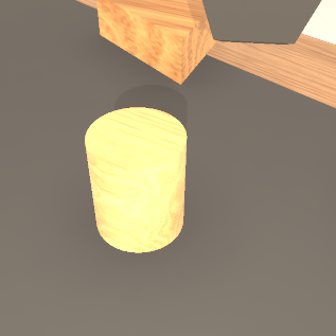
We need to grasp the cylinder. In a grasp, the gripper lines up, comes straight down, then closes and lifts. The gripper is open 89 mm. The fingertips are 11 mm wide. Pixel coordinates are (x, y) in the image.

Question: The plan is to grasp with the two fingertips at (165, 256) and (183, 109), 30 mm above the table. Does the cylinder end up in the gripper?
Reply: Yes
